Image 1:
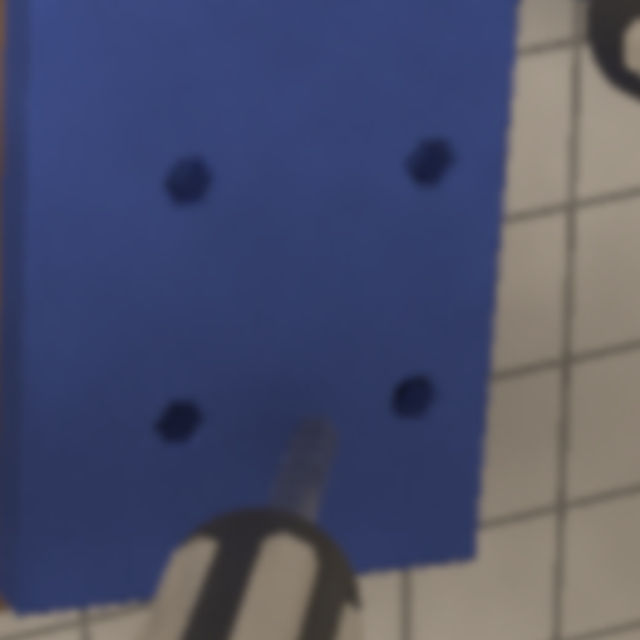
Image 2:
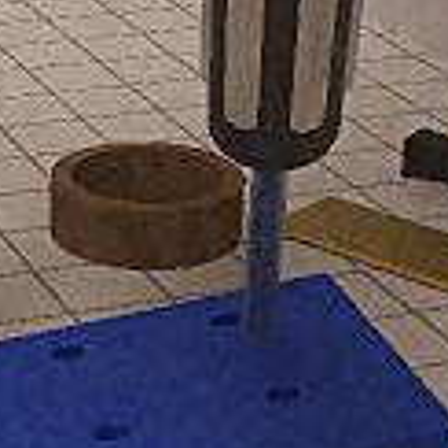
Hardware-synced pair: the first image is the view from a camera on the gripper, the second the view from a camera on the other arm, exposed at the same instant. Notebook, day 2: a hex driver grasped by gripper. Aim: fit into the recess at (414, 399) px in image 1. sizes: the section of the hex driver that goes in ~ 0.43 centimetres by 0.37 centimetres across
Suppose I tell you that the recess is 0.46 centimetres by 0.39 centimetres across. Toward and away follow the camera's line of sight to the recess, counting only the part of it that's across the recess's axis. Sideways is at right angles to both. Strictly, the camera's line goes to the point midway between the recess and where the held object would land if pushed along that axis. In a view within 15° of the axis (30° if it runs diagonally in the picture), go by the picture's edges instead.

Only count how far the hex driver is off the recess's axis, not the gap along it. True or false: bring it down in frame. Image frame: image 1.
False
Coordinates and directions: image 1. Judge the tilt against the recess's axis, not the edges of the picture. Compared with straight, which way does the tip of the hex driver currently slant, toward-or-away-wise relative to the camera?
Away from the camera
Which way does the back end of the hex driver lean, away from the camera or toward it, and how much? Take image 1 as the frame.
Toward the camera, 26 degrees.
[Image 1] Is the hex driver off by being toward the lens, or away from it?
Toward the lens, 7.9 mm.
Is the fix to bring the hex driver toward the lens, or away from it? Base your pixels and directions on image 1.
Away from the lens, 7.9 mm.
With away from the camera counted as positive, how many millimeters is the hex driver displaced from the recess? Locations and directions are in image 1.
-7.9 mm
